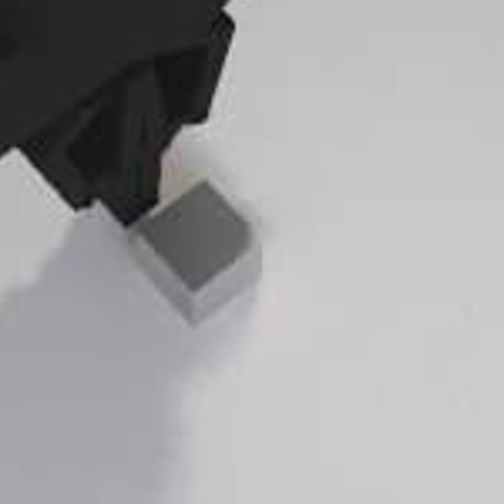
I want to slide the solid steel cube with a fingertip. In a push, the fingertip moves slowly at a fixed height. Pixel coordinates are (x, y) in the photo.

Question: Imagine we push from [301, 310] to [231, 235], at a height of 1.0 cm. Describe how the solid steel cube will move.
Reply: It slides, and turns counterclockwise by about 45° (seen from above).
